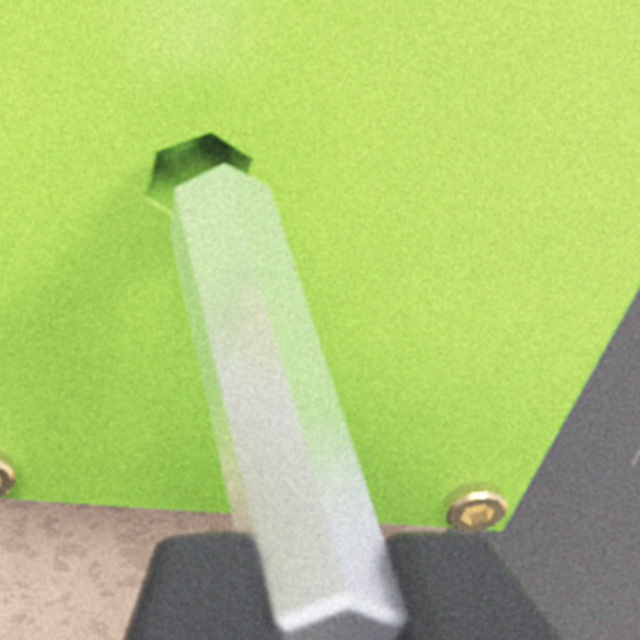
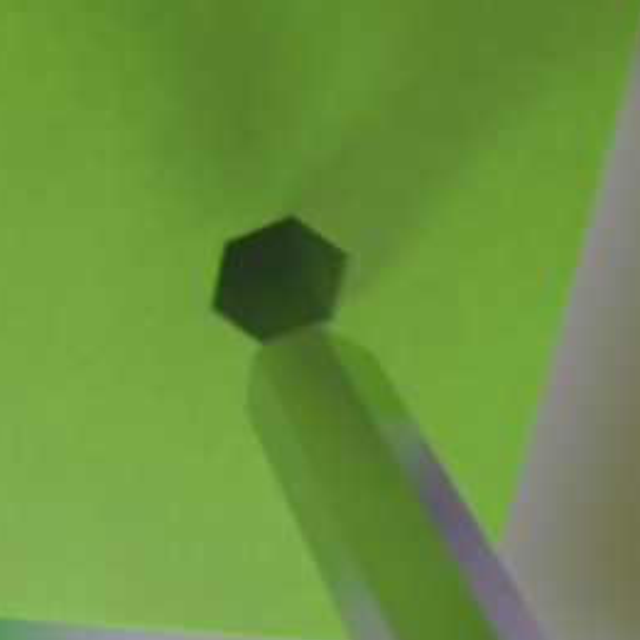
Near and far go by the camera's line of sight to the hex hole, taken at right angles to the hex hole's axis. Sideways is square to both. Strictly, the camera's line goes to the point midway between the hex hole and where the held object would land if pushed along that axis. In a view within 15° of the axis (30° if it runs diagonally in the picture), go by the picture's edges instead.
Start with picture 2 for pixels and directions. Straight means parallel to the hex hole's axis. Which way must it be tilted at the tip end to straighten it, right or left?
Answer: left

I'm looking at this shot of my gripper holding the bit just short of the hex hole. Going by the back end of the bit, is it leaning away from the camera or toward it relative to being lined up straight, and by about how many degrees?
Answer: Away from the camera, 2.2°

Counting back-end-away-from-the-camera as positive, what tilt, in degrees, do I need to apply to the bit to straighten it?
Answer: -2.2 degrees

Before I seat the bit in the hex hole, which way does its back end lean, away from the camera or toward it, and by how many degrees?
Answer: Away from the camera, by 2.2 degrees.

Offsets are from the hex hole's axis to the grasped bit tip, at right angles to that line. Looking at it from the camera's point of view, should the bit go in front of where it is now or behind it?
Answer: front

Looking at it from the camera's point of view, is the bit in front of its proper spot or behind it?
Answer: behind

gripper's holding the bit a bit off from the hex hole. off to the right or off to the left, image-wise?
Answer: to the left

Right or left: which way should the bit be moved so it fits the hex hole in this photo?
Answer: right

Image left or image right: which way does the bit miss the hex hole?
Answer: Image left

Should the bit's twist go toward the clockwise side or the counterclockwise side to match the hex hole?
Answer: clockwise

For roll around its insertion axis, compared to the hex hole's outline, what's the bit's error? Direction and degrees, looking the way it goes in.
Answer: Counterclockwise 5.8°
